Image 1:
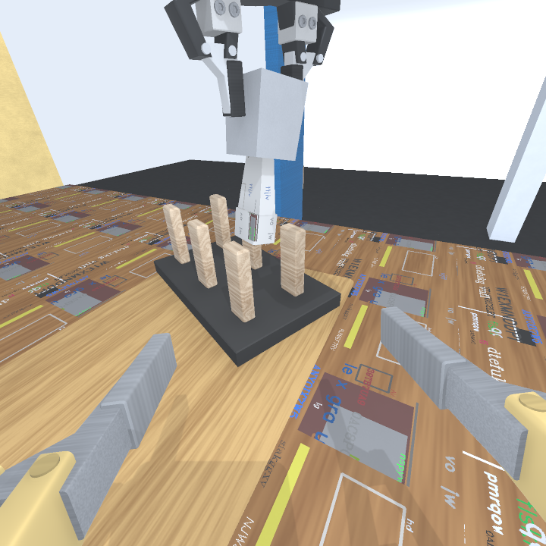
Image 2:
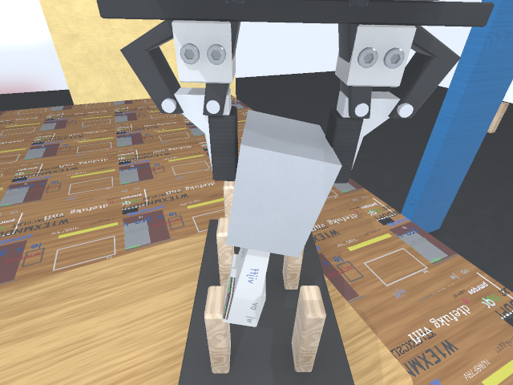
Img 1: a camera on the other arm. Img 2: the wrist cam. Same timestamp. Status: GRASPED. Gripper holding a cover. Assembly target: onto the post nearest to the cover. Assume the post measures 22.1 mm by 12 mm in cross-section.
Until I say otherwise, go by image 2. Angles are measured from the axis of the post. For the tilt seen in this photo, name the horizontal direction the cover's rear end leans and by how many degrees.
Right, 11°
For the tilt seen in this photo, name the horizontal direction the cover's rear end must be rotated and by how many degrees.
Left, 11°
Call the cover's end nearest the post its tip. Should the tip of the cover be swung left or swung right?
It should be swung right.
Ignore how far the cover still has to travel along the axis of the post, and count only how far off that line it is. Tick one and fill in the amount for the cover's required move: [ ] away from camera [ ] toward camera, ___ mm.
Away from camera, 5.0 mm
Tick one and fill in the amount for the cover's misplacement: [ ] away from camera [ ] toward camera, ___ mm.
Toward camera, 5.0 mm
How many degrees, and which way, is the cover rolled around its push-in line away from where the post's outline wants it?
3° clockwise.
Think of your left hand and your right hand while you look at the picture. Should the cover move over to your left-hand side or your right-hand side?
It should move over to the left-hand side.
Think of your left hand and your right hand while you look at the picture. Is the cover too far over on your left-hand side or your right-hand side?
It's too far over on the right-hand side.
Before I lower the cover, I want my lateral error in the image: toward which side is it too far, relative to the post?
The right.
